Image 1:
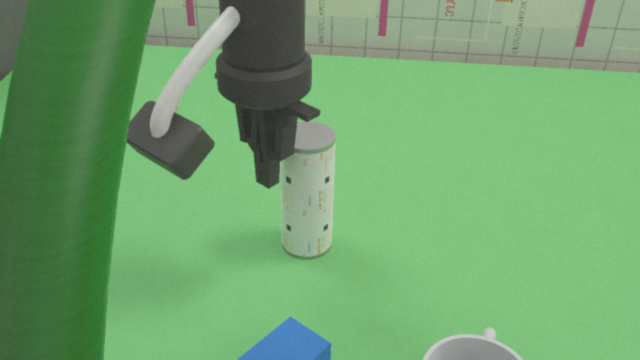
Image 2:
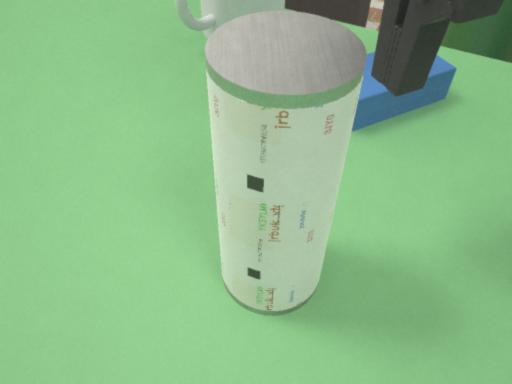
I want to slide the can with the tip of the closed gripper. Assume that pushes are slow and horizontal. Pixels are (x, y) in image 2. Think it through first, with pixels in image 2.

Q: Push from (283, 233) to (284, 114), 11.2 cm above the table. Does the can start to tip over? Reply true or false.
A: Center of mass: (276, 187)
The push is 11.2 cm up, and the edge of the base is 2.6 cm past the center of mass.
Tipping takes table friction over about 0.2, and most tables have more.
Answer: true
